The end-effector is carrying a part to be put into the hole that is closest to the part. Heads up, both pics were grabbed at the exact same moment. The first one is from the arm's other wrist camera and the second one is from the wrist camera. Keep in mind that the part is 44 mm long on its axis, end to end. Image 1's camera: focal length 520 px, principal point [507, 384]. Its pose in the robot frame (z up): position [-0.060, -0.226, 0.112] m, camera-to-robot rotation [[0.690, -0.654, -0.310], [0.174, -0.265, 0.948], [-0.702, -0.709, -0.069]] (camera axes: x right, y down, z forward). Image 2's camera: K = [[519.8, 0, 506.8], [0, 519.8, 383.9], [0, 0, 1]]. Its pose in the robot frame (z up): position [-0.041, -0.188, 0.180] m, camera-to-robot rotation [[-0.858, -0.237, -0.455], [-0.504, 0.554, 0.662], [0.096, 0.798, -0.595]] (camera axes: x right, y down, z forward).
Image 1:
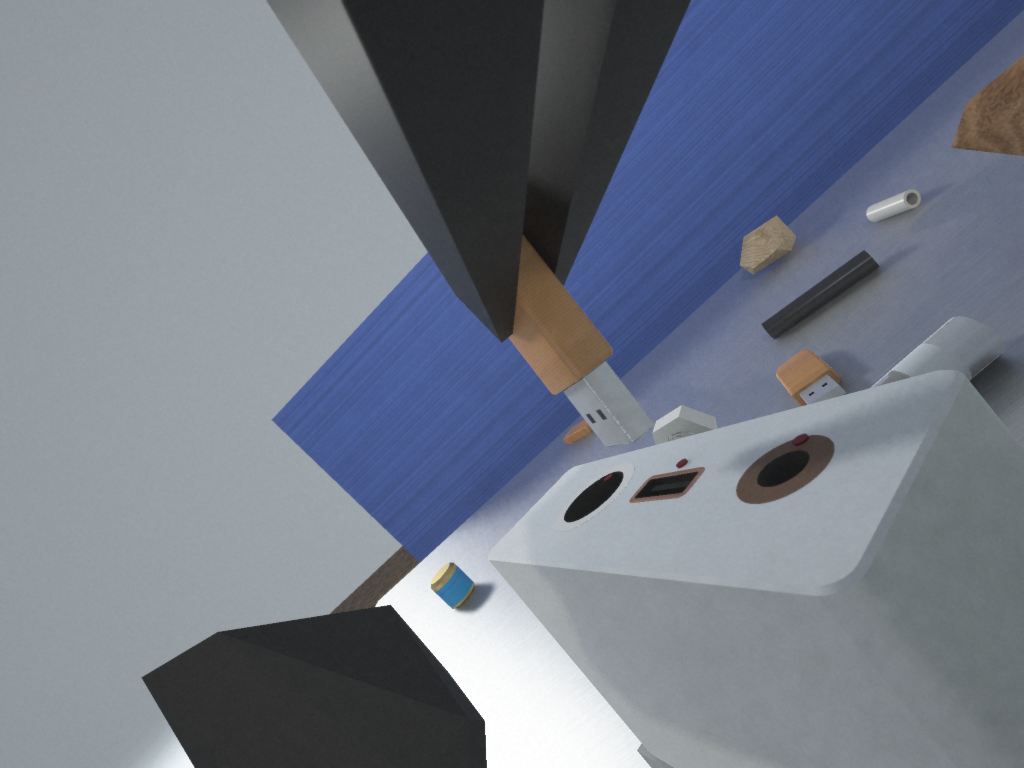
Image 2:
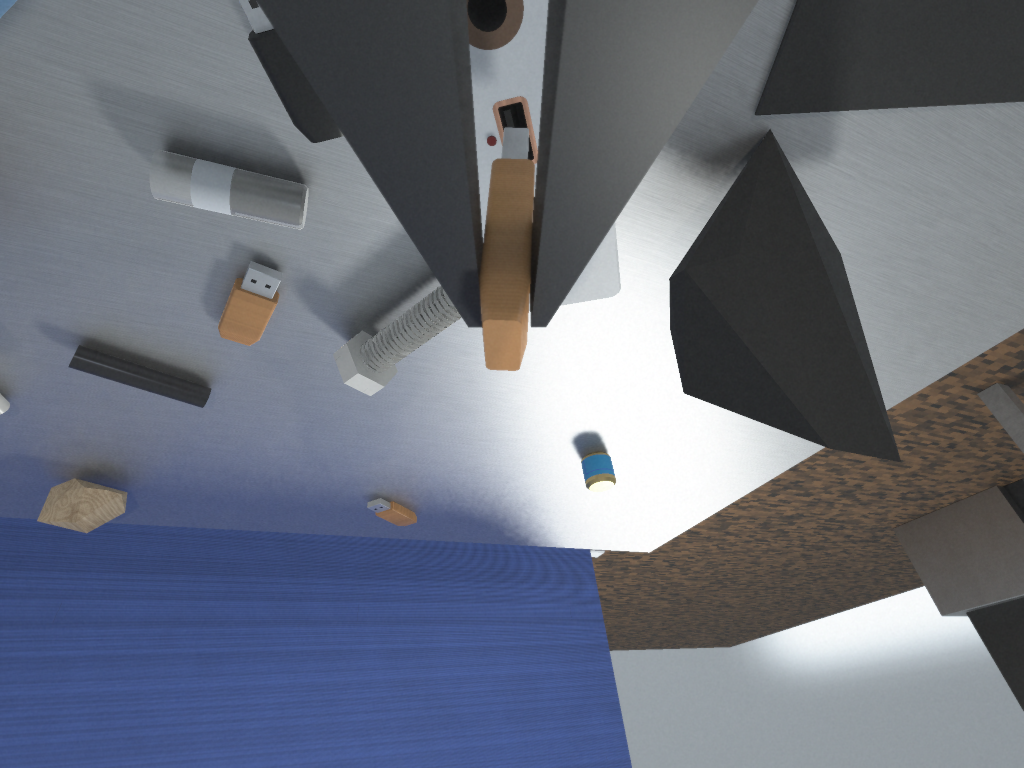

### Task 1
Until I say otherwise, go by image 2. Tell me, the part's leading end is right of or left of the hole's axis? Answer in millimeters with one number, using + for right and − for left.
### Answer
-0.2
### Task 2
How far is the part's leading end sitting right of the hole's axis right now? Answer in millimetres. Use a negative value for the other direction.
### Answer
-0.2
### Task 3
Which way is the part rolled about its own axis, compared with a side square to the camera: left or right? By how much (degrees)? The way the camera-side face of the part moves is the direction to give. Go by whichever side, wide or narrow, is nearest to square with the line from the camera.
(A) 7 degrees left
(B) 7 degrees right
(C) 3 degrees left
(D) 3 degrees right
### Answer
C
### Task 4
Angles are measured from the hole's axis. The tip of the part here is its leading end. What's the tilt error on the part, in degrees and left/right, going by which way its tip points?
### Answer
3° right
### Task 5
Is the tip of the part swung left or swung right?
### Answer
It's swung right.
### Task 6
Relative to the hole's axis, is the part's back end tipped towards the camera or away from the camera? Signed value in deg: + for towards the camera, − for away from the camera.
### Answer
-4
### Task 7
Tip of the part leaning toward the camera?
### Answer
Yes
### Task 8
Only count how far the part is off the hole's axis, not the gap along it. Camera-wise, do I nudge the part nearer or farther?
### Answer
farther
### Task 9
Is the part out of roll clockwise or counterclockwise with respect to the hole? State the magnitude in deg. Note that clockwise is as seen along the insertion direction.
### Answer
14 degrees clockwise
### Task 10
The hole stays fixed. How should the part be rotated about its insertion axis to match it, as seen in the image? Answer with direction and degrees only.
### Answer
counterclockwise 14 degrees
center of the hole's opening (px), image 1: [665, 485]
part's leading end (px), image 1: [629, 437]
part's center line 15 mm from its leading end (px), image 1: [570, 360]
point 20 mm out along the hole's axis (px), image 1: [584, 387]
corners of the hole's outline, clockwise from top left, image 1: [650, 479], [700, 471], [682, 493], [633, 499]
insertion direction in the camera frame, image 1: [0.64, 0.77, 0.02]
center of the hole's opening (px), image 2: [516, 134]
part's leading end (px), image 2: [516, 157]
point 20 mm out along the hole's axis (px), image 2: [517, 194]
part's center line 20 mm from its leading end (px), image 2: [510, 230]
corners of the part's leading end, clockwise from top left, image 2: [504, 126], [529, 127], [527, 184], [504, 183]
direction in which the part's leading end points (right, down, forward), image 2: [0.05, -0.85, 0.52]
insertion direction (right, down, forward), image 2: [0.00, -0.82, 0.58]
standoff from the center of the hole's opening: 9.7 mm
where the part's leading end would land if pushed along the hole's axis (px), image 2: [515, 129]
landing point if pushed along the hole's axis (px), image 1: [669, 485]
